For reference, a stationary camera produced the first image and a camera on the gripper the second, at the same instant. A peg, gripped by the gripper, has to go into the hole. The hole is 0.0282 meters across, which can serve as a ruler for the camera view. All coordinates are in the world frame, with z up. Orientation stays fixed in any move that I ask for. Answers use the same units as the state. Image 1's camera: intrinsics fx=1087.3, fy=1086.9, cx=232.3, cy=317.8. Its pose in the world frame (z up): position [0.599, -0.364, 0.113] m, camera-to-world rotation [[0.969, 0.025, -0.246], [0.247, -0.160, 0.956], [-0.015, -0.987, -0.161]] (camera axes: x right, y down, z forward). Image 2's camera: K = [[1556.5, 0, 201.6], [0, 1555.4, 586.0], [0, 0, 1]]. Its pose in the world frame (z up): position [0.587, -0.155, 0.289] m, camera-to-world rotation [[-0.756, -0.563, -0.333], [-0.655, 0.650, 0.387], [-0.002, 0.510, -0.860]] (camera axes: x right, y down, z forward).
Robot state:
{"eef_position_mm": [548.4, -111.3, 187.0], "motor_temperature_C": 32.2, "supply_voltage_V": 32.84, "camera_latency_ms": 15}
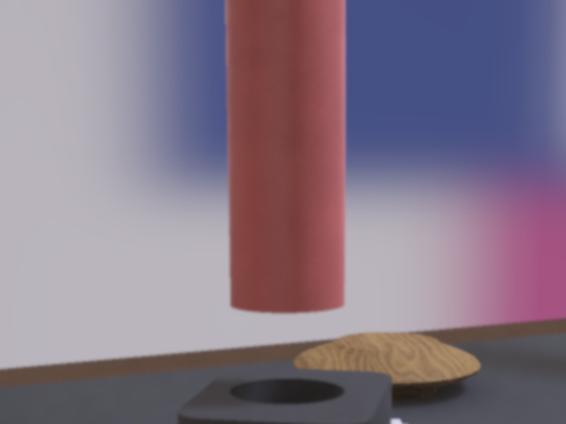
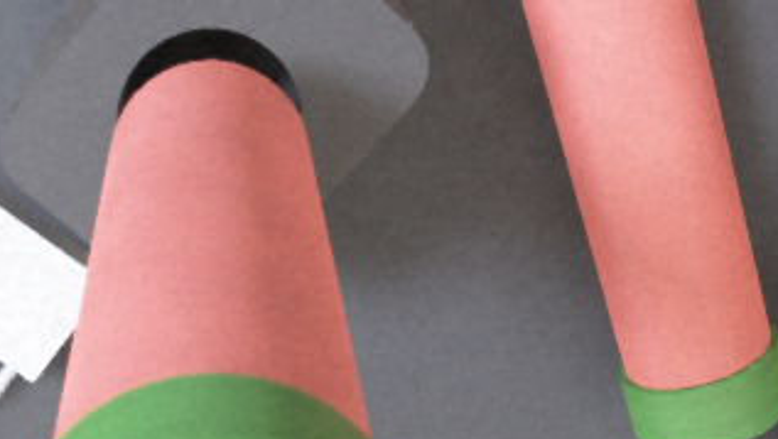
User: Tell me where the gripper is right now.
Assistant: [548.4, -111.3, 187.0]
